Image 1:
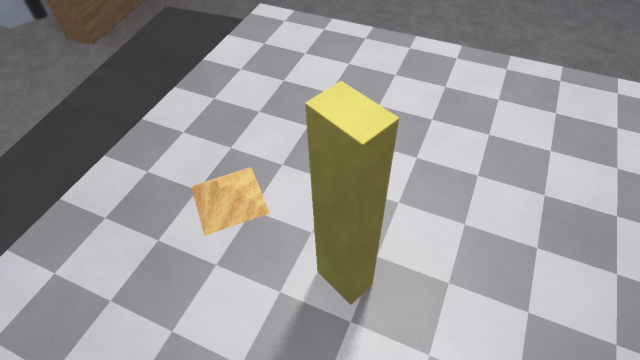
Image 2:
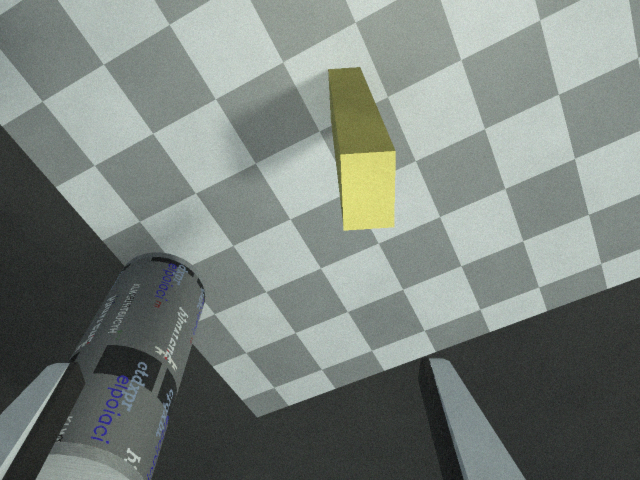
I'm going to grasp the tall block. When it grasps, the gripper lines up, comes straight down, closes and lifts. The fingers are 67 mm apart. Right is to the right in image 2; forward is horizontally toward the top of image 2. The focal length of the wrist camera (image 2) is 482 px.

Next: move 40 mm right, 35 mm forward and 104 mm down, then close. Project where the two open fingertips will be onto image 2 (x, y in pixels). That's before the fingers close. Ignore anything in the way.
[293, 75] and [485, 74]

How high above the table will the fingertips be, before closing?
70 mm

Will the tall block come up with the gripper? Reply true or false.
false
